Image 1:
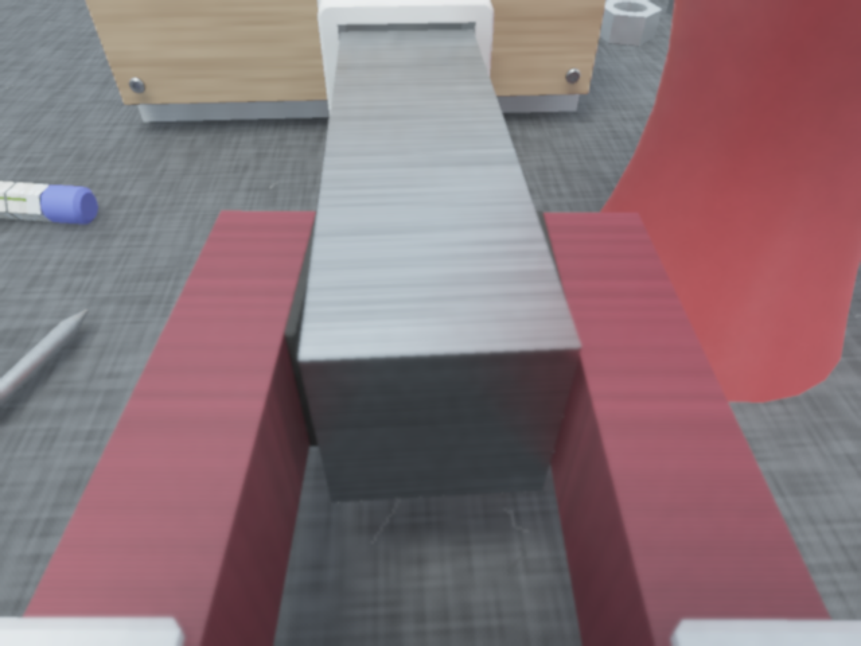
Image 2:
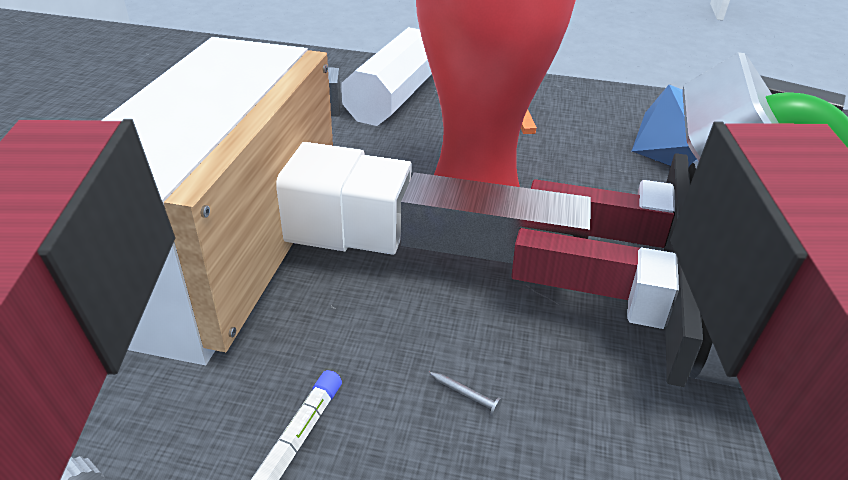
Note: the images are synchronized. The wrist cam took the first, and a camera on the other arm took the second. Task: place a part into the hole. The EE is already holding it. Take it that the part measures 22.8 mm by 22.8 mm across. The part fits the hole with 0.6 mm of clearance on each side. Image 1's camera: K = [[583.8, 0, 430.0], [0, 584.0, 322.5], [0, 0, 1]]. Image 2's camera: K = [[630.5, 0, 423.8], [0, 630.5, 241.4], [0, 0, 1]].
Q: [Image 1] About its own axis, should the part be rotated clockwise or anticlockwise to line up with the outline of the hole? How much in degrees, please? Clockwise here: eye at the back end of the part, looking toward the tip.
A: 0 degrees
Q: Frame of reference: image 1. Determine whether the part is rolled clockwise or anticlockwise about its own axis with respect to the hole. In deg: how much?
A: 0 degrees
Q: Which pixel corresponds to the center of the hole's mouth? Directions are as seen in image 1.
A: x=408, y=91
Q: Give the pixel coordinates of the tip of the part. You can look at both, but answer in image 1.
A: x=408, y=96
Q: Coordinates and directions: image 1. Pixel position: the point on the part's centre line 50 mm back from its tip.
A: x=424, y=267
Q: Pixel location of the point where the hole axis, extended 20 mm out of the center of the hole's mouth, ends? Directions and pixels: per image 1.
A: x=413, y=143
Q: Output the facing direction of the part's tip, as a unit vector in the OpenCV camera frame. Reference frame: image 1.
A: [-0.07, -0.70, 0.71]
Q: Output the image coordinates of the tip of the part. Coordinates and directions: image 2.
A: x=407, y=208
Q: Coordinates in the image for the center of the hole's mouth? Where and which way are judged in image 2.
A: x=403, y=208
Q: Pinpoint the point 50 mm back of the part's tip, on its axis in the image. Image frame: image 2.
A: x=524, y=226
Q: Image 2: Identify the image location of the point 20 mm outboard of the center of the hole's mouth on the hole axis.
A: x=448, y=215
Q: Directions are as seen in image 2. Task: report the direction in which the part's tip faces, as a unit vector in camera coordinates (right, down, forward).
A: [-0.98, -0.15, 0.15]
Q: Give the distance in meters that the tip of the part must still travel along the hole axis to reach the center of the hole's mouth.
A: 0.0019 m
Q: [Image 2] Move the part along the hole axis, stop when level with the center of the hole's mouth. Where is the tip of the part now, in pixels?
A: x=403, y=208
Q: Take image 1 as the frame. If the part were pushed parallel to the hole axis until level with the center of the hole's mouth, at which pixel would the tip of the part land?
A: x=408, y=92
